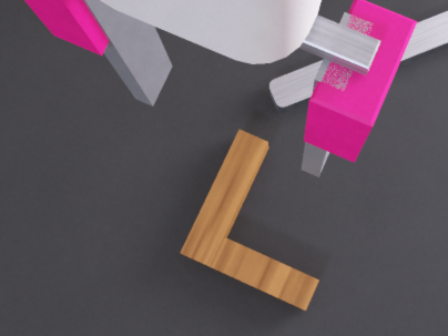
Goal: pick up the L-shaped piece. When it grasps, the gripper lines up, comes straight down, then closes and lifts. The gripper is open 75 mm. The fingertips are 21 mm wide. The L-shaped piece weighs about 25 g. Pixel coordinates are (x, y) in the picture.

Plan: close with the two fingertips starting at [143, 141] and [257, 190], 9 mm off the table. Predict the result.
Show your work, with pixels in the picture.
Way in: clear.
The fingers overlap it by 7 mm from their tips.
Width at the pads: 24 mm
Once gripped, the pads press on it head-on.
Weight: about 25 g
Center of mass: [242, 230], 30 mm horizontally from the middle of where it's gripped
The pads can hold that.
Answer: It's held firmly, and lifts cleanly.
